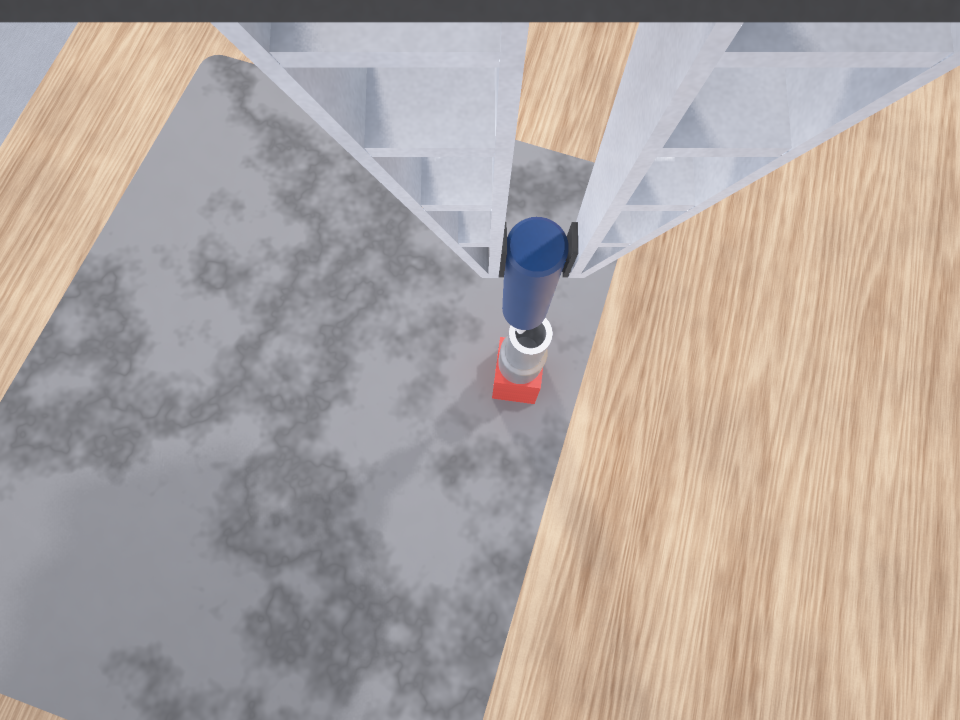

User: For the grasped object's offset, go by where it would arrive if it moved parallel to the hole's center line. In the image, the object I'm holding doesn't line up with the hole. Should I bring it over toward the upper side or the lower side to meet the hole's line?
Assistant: upper
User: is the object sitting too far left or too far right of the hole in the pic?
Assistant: too far left
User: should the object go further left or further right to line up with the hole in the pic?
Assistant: further right
